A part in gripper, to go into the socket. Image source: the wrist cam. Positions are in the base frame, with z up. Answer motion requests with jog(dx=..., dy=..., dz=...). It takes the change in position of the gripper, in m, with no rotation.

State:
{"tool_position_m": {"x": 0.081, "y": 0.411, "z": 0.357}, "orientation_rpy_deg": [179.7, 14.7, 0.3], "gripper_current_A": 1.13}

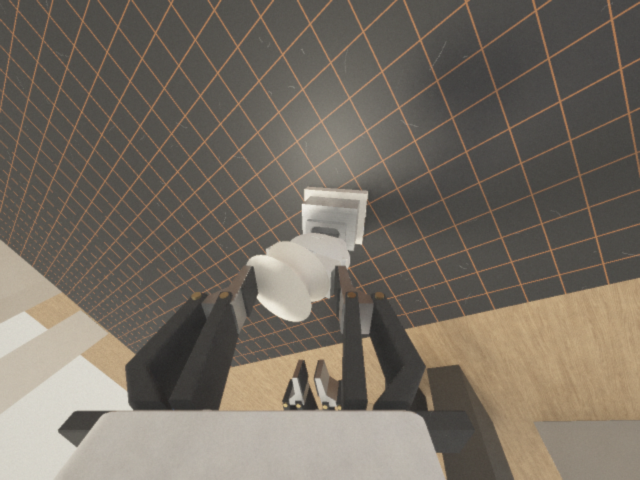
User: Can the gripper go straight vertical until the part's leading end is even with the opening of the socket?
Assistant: jog(dx=0.000, dy=0.000, dz=-0.016)
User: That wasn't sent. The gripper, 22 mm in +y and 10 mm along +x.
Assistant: jog(dx=0.010, dy=0.022, dz=0.000)
